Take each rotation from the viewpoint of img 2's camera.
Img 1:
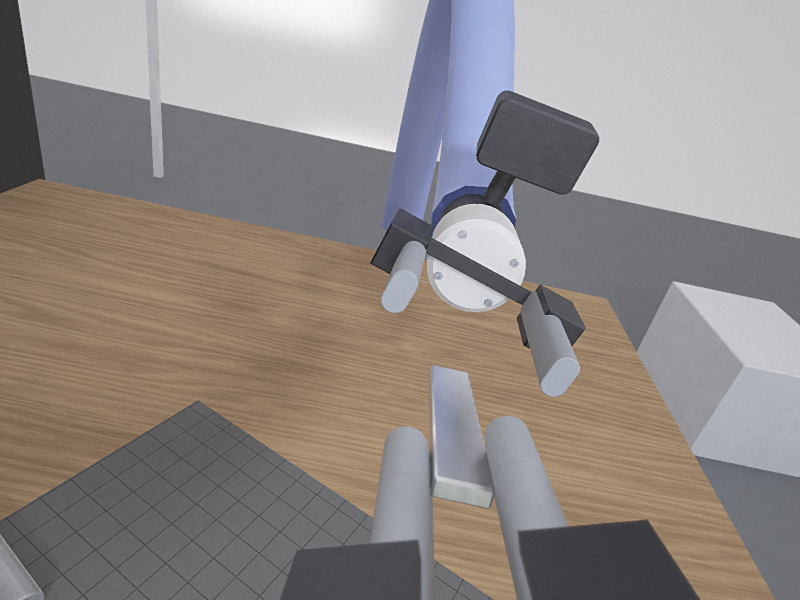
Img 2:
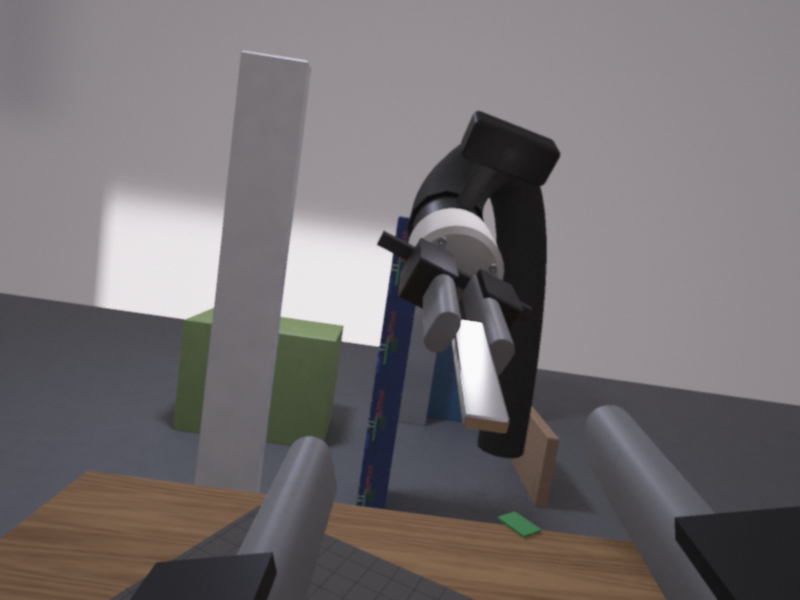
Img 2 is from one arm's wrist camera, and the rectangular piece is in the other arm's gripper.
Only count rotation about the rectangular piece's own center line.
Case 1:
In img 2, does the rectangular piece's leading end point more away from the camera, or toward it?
toward
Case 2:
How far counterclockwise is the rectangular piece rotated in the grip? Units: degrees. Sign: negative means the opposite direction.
20
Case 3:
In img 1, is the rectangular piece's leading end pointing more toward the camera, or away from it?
away
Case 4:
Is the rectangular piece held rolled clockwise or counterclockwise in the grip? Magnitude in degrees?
counterclockwise, 20°
